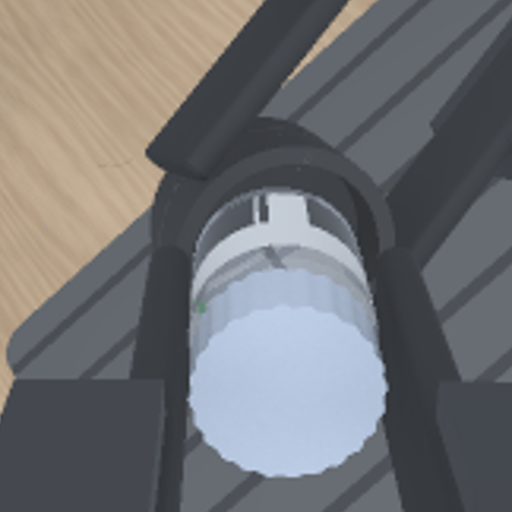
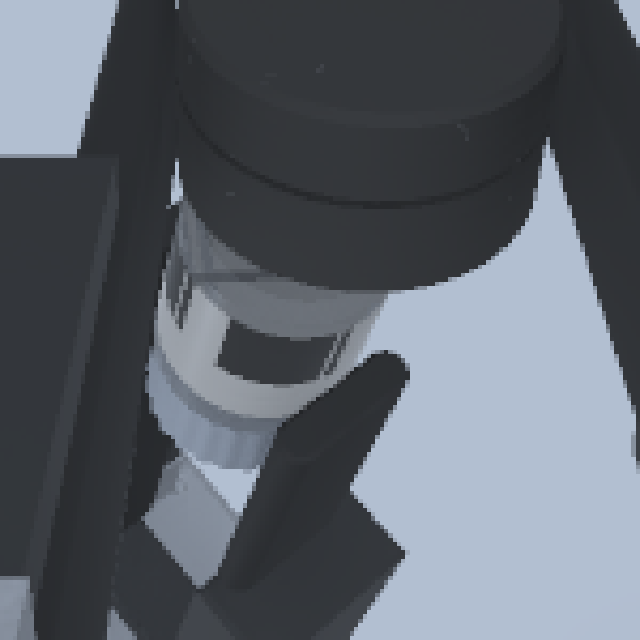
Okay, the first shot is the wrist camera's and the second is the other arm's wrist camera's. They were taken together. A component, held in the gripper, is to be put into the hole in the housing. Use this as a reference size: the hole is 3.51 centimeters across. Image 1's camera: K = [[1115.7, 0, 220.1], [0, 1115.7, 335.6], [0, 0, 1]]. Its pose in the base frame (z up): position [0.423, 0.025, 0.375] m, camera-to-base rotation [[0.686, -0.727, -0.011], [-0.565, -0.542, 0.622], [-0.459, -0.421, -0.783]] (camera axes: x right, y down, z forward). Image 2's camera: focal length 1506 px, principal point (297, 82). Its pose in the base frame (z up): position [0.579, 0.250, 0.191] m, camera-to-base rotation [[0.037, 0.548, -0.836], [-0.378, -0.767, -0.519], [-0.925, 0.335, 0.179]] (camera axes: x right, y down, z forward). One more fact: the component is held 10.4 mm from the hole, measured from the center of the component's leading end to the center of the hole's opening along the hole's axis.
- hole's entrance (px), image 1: (287, 259)
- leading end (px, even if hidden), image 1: (276, 261)
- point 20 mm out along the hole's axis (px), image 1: (323, 300)
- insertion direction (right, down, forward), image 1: [-0.24, -0.40, 0.89]
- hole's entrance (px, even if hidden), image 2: (357, 159)
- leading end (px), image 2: (298, 215)
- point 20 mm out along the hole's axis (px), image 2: (346, 279)
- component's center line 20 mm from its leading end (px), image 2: (268, 297)
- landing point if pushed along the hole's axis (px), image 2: (302, 150)
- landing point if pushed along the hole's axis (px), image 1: (259, 242)
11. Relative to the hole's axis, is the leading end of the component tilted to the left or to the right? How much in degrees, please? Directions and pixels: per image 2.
9° right
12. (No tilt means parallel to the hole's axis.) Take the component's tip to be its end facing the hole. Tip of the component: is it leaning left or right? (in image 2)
Right.
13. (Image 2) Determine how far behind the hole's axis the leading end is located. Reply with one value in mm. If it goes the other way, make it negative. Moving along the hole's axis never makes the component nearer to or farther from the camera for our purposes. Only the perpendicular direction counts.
0.7
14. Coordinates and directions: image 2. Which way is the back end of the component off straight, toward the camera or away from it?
Away from the camera, by 12°.
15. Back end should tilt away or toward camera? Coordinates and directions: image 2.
toward
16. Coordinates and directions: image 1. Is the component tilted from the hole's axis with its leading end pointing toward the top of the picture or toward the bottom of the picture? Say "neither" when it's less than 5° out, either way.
neither
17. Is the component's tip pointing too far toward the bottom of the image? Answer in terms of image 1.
No
